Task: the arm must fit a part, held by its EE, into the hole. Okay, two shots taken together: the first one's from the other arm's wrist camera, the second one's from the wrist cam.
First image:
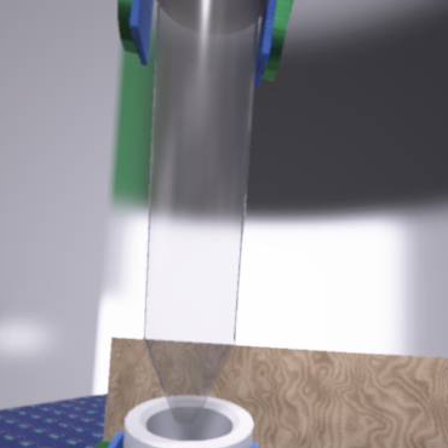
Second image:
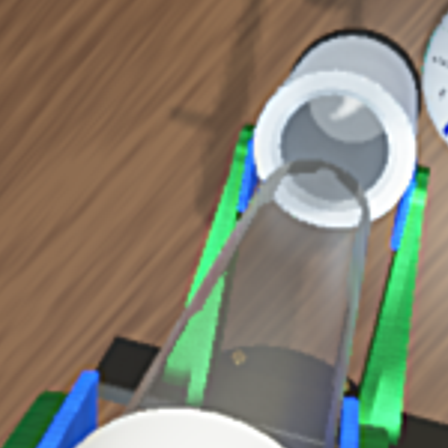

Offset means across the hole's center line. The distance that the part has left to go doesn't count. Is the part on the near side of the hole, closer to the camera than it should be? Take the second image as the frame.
No
